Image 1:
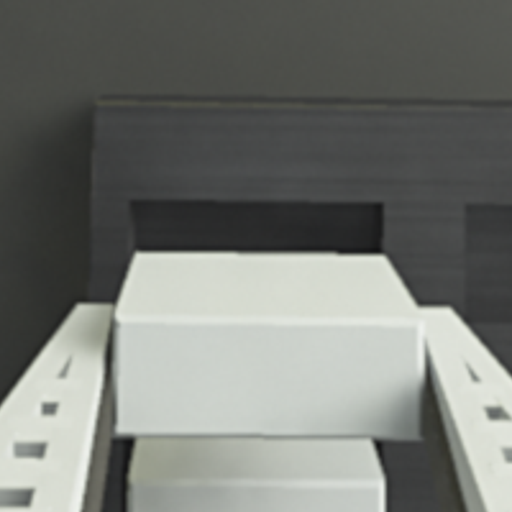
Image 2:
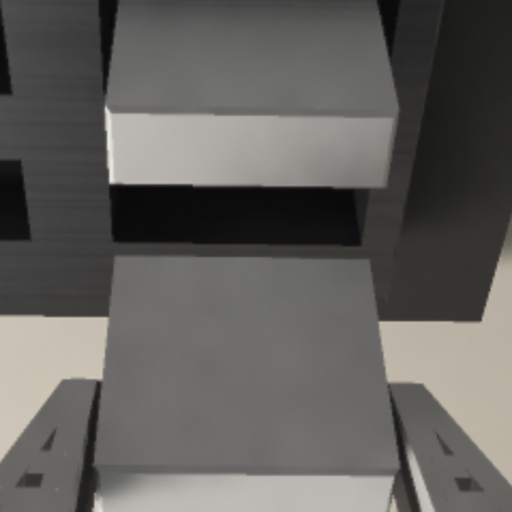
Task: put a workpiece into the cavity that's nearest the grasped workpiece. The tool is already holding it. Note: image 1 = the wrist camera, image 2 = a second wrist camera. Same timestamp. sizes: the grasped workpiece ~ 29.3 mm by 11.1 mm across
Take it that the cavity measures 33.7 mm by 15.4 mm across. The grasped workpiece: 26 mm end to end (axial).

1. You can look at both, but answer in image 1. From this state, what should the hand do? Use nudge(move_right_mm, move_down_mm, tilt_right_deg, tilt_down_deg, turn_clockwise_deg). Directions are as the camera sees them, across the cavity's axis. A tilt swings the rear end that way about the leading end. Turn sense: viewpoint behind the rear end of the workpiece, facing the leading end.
nudge(-0.1, -1.4, 0, 0, 0)
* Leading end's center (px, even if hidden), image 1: (259, 301)
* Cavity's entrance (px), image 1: (255, 260)
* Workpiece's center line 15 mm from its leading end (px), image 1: (264, 341)
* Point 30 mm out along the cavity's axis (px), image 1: (264, 331)
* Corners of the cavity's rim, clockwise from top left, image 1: (129, 199), (383, 202), (382, 322), (126, 319)
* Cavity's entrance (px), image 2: (239, 205)
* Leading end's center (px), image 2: (240, 284)
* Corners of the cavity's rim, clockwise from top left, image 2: (107, 161), (374, 165), (361, 246), (112, 242)
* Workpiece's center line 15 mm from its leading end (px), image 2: (242, 399)
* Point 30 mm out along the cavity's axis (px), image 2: (243, 417)
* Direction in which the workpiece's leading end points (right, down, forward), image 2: [0.00, -0.59, 0.80]
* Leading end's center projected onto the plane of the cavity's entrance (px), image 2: (238, 197)
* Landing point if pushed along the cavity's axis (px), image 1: (256, 271)
